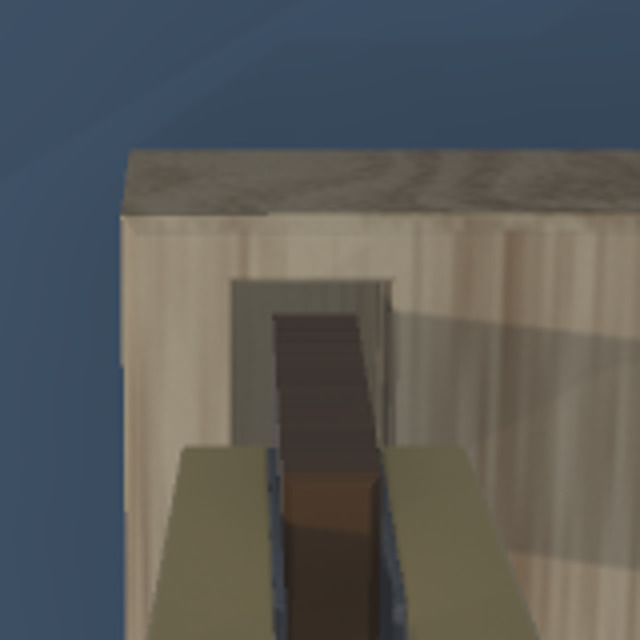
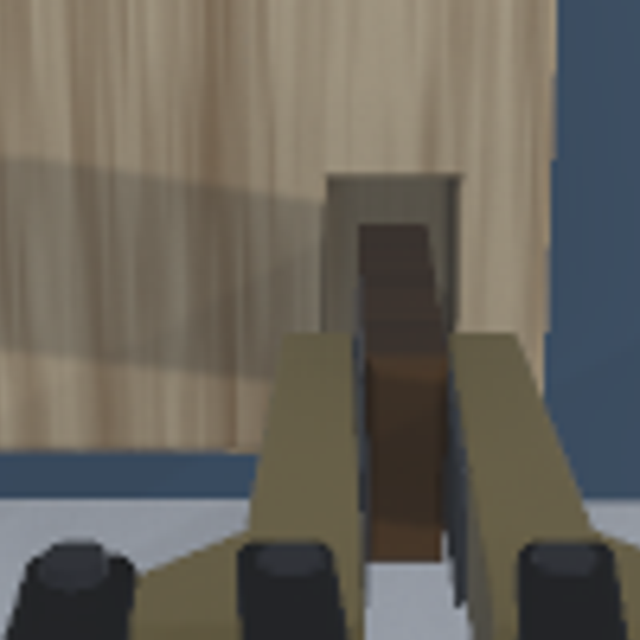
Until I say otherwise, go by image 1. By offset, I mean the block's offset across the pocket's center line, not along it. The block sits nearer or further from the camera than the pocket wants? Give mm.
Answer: Nearer, 1.2 mm.

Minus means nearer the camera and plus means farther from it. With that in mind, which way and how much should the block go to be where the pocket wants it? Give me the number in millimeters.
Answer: +1.2 mm

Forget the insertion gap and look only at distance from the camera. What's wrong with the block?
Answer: Too close to the camera.
